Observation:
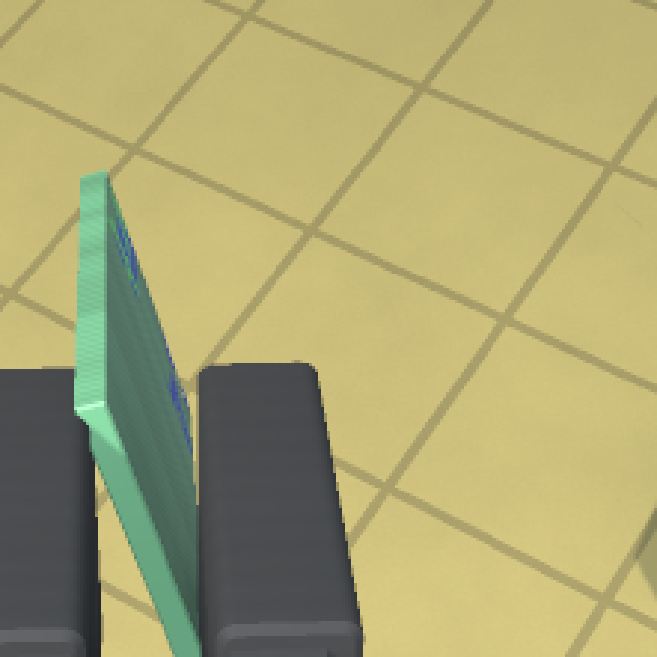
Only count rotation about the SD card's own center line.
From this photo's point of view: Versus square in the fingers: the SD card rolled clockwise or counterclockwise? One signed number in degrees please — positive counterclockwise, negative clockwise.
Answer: +16
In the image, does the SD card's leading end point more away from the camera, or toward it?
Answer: away
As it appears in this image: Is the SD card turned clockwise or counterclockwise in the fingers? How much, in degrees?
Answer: 16° counterclockwise
